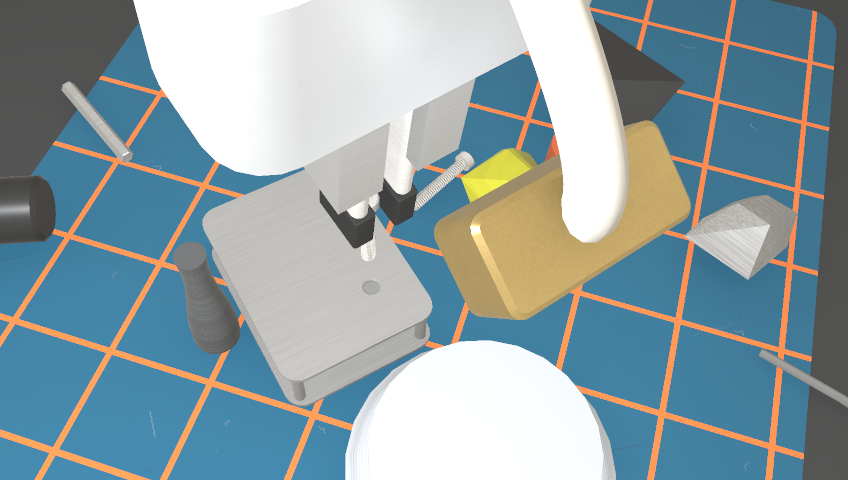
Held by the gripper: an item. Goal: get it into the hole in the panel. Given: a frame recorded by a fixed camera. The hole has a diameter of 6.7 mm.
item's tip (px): (368, 255)
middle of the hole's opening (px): (371, 286)
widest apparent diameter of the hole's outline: 16 px
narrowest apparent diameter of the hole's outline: 13 px
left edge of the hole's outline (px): (363, 286)
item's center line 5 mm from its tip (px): (368, 249)
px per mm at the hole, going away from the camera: 2.0
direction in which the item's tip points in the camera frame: [-0.04, 0.54, 0.84]
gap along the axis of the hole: 24 mm
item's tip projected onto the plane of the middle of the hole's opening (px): (369, 285)
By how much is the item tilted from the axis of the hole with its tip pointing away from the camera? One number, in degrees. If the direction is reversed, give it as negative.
0
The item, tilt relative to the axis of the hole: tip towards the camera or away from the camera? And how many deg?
0 degrees
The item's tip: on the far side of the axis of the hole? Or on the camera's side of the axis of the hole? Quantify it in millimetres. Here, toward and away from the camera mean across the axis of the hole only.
0 mm
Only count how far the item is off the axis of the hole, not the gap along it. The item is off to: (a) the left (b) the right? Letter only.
a
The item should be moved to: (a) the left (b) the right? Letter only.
b
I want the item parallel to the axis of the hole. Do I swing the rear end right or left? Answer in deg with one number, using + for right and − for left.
0
